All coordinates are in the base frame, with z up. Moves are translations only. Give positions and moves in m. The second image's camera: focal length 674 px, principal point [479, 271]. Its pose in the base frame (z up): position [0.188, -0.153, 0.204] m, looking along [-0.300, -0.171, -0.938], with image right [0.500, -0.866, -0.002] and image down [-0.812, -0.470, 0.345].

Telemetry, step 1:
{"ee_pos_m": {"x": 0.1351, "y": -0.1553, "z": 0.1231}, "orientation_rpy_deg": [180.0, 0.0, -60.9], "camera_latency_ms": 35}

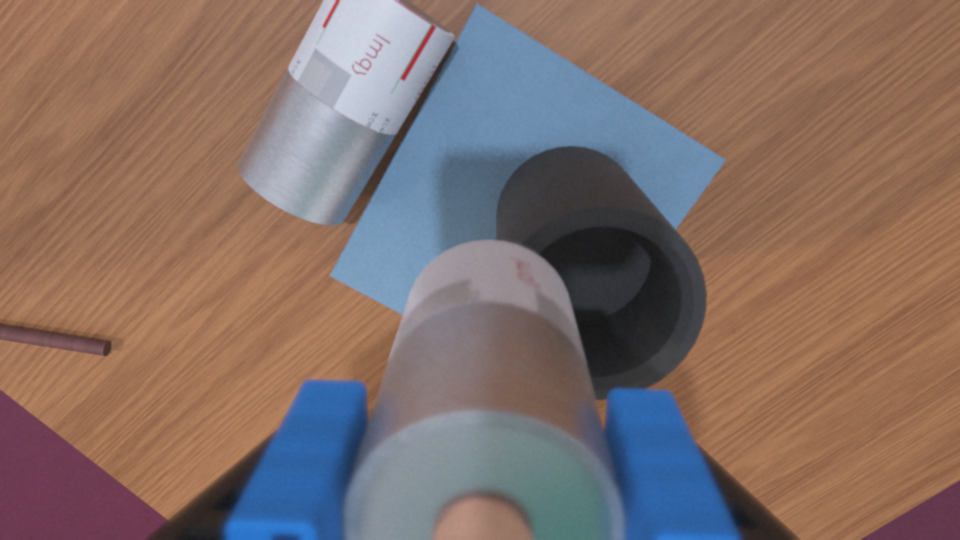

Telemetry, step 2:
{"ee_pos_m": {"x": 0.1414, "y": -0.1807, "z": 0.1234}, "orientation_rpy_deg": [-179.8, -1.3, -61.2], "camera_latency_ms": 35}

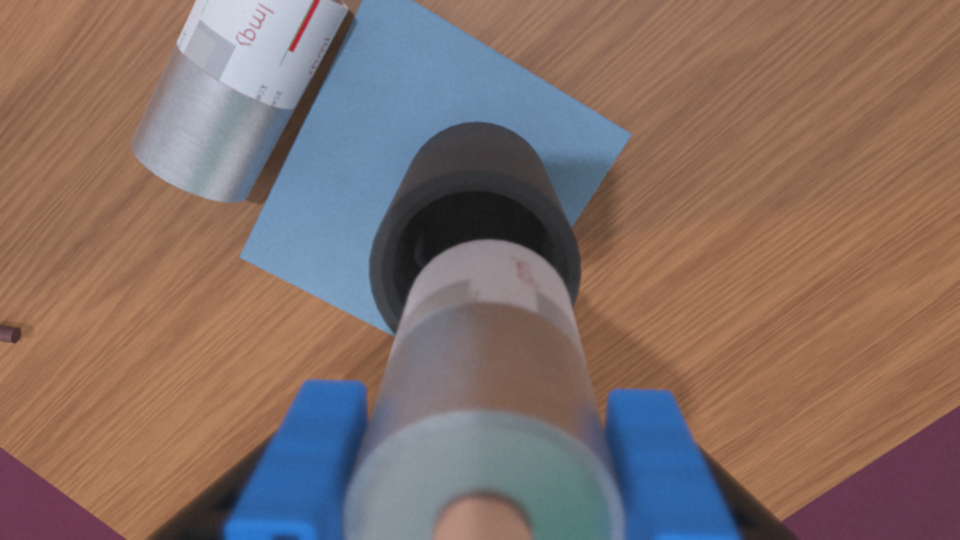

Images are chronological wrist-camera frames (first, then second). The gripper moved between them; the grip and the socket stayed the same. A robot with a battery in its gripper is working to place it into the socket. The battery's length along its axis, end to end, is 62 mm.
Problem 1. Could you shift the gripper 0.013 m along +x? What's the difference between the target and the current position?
{"x": 0.0130, "y": 0.0000, "z": 0.0000}

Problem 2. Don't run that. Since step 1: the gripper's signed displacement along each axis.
{"x": 0.0063, "y": -0.0254, "z": 0.0003}
